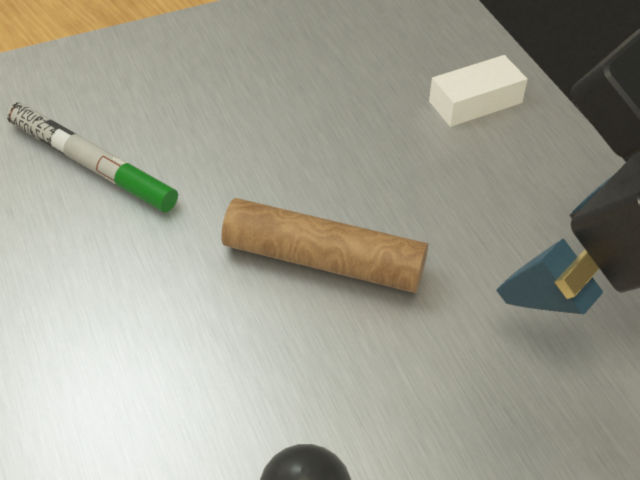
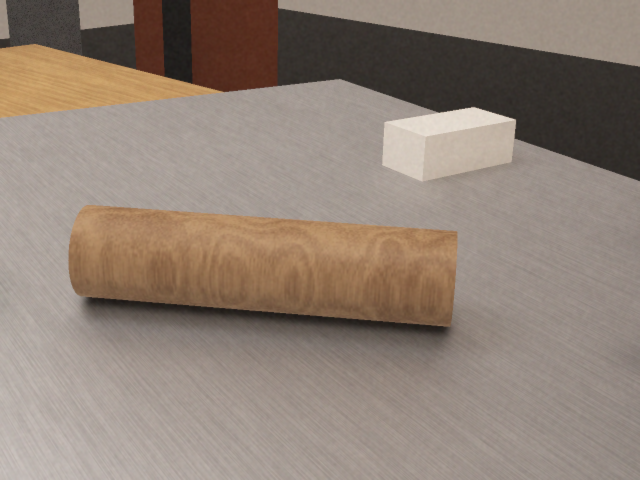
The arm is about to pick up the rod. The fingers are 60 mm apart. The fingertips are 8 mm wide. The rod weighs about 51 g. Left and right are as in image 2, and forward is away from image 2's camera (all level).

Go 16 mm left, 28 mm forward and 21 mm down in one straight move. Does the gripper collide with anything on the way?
No.
